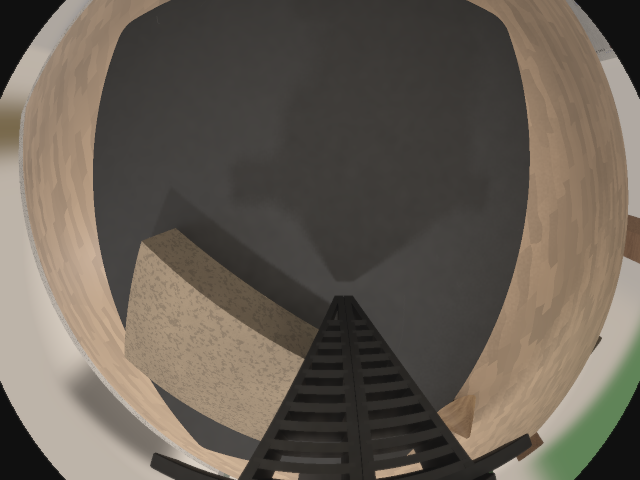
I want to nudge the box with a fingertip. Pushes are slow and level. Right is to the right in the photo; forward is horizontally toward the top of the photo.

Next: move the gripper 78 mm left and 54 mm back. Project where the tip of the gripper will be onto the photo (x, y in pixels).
(218, 361)

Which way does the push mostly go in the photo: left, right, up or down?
left

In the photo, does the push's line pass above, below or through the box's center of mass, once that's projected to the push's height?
Through it

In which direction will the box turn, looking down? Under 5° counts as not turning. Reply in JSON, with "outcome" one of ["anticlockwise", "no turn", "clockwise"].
{"outcome": "no turn"}

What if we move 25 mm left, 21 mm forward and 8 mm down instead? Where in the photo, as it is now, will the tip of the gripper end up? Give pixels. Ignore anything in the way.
(291, 252)

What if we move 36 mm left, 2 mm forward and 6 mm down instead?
(271, 287)
